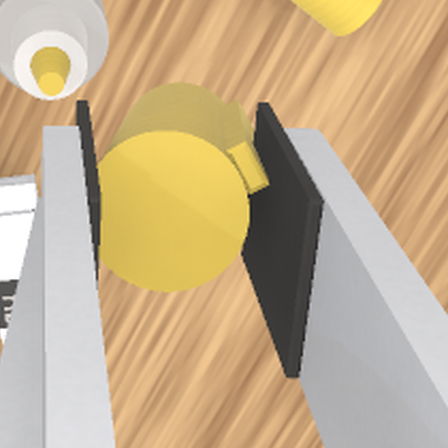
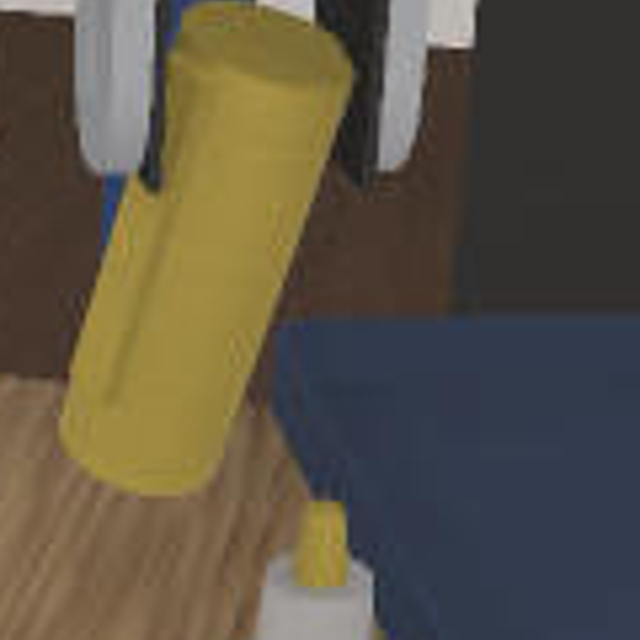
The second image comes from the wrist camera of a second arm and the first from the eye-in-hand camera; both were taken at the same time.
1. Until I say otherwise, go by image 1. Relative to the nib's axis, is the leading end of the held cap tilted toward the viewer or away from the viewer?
Away

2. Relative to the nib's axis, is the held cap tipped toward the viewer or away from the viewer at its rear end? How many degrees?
17 deg toward

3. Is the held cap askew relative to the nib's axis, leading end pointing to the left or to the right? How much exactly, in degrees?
7 deg right

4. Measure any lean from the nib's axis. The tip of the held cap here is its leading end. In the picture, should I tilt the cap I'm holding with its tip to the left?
Yes

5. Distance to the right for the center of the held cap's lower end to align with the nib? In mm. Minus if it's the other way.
-18.5

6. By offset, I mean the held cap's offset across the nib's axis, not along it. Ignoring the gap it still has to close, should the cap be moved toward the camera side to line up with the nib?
Yes

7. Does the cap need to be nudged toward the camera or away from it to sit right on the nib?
Toward it
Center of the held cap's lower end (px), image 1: (179, 139)
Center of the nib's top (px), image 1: (51, 84)
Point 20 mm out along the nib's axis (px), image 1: (54, 134)
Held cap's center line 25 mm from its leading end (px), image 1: (174, 168)
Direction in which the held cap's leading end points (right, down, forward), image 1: [0.16, -0.15, 0.98]
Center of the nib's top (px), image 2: (326, 507)
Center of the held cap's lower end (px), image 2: (137, 445)
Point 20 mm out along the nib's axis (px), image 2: (340, 341)
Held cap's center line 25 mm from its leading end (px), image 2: (198, 262)
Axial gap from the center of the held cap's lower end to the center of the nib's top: 5.4 mm
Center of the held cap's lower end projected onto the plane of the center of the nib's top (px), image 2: (135, 488)
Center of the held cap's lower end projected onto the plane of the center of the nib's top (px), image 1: (175, 126)

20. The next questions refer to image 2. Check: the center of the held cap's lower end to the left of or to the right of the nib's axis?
Left

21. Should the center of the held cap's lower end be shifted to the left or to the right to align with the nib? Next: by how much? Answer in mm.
21.7 mm right
